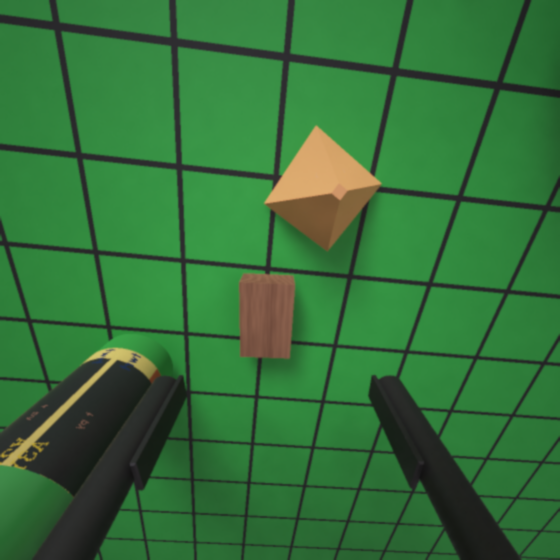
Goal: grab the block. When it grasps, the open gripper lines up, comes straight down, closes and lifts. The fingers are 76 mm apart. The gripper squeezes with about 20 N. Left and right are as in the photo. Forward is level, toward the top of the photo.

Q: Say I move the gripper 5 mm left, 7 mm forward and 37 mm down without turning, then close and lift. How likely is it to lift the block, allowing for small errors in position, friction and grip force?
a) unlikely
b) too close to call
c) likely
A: b

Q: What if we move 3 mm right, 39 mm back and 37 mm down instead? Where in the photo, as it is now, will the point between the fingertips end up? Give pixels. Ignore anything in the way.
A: [282, 388]

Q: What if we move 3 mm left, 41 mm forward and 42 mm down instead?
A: [271, 262]
